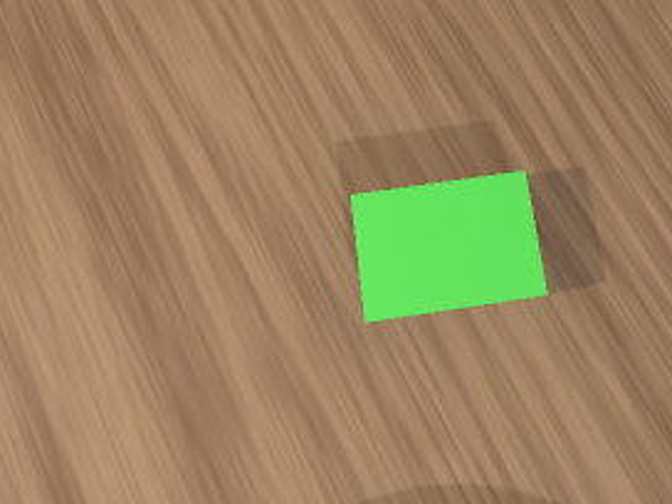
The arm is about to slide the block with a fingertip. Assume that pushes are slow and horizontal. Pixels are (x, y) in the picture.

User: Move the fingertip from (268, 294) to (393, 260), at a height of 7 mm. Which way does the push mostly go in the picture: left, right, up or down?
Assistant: right

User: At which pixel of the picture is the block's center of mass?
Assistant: (446, 247)

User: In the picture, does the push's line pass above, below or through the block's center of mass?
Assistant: Through it

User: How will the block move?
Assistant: It slides along with almost no turn.
